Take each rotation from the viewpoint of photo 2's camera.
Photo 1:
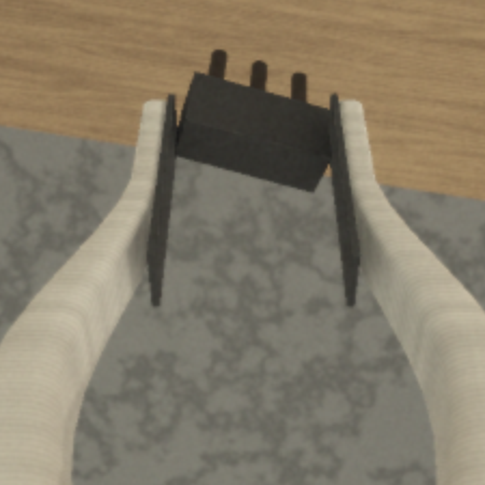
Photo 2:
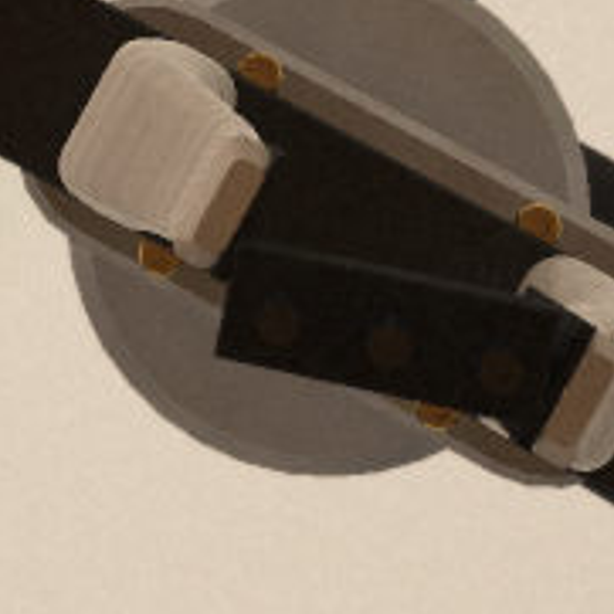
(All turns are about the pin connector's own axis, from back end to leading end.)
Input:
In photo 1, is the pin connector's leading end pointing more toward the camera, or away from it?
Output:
Away

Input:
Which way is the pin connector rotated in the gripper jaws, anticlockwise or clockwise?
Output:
Anticlockwise
